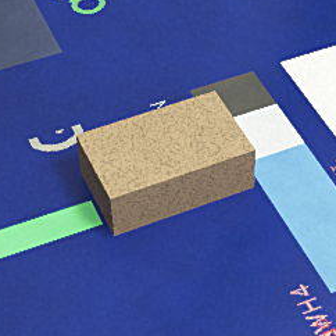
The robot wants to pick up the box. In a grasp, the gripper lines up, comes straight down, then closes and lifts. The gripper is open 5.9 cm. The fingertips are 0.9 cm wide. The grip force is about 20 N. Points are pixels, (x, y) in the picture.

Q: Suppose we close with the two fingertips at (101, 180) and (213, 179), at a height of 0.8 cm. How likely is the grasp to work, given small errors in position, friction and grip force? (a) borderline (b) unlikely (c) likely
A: b
